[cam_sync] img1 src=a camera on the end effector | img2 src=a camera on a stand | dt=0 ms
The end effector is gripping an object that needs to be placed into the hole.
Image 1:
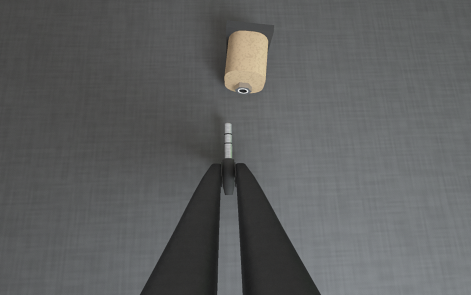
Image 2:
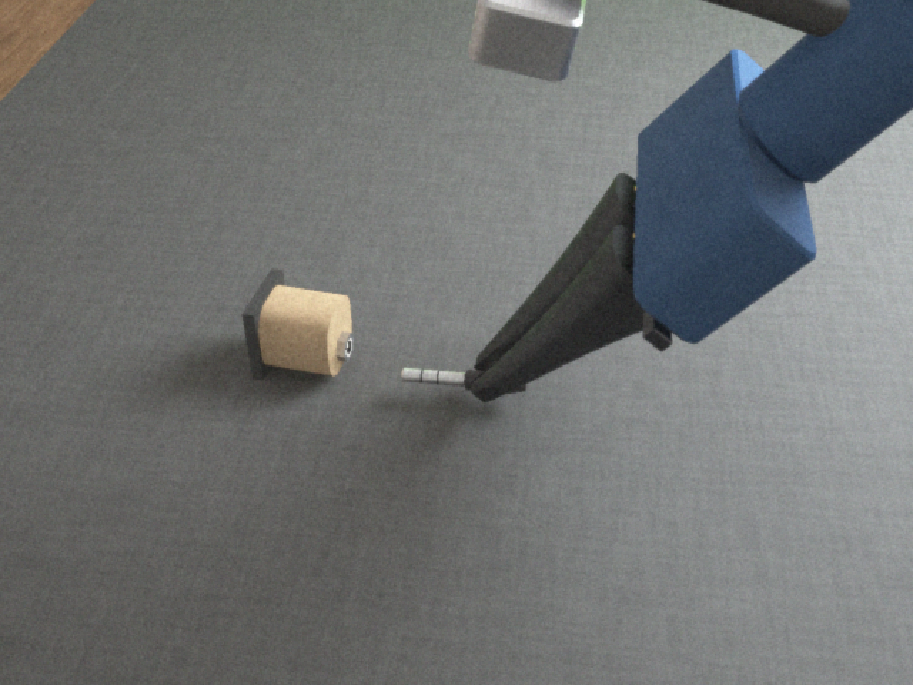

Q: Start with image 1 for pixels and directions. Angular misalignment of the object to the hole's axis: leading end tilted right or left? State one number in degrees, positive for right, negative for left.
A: -6
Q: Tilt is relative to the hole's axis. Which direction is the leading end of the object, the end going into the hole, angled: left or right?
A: left
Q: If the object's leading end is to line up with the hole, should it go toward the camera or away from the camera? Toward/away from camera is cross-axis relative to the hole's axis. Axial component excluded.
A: Toward
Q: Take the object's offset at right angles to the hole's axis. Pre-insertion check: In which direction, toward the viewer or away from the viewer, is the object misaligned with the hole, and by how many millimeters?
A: Away from the viewer, 2.3 mm
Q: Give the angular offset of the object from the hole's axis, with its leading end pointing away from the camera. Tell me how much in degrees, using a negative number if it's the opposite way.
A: +1
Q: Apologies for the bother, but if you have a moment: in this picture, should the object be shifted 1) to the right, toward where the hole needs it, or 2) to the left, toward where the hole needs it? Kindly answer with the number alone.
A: 1
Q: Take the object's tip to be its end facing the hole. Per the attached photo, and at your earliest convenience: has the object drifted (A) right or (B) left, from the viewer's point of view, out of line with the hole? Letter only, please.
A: B
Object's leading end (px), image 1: [227, 123]
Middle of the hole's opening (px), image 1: [243, 90]
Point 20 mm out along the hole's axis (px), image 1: [241, 113]
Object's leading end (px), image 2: [401, 374]
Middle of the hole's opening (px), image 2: [349, 347]
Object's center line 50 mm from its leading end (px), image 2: [510, 383]
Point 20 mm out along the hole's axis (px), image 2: [389, 354]
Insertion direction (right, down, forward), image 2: [-0.97, -0.15, 0.19]
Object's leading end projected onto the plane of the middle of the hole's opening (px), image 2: [342, 364]
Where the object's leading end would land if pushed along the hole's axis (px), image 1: [231, 91]
